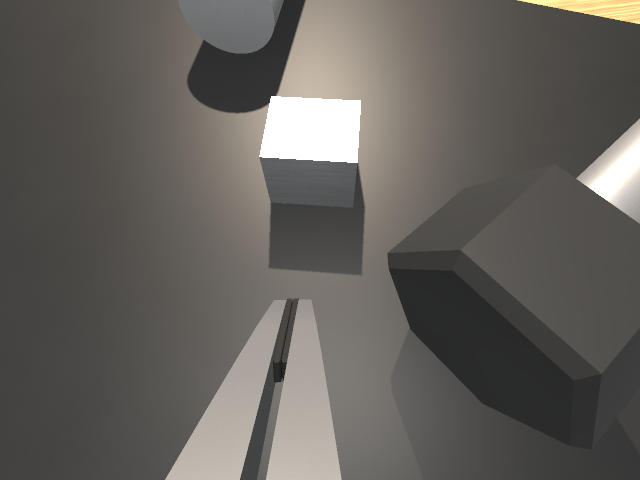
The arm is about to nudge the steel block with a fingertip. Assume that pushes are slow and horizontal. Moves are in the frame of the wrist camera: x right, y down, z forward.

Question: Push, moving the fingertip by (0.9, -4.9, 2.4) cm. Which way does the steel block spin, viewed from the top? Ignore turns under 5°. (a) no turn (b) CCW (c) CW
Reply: b

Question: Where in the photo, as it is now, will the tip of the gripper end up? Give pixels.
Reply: (324, 153)

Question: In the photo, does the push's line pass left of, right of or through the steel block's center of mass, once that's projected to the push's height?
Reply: Right of it

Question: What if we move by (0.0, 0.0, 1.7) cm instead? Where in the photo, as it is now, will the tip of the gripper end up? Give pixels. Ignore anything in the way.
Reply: (296, 298)

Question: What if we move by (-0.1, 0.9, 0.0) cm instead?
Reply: (289, 338)

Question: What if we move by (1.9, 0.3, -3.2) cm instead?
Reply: (375, 347)
